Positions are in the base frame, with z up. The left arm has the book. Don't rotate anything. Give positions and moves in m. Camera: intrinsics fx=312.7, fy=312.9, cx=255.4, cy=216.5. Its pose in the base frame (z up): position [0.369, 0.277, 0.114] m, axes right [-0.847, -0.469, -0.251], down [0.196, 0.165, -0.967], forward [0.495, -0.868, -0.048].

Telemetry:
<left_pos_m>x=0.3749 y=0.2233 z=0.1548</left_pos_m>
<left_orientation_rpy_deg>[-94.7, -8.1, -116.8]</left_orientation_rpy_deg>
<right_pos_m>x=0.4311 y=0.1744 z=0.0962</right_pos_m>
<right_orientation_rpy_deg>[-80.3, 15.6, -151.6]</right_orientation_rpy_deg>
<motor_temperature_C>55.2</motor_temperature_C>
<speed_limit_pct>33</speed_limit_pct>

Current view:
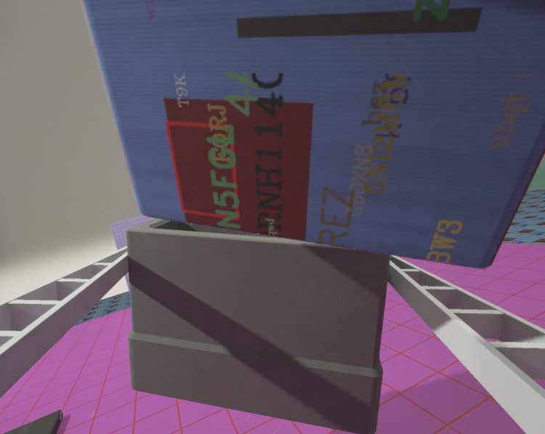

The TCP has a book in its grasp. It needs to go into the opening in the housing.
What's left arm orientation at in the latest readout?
[-94.7, -8.1, -116.8]
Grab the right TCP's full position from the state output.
x=0.4311 y=0.1744 z=0.0962
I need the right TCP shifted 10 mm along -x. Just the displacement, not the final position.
x=-0.0100 y=0.0000 z=0.0000
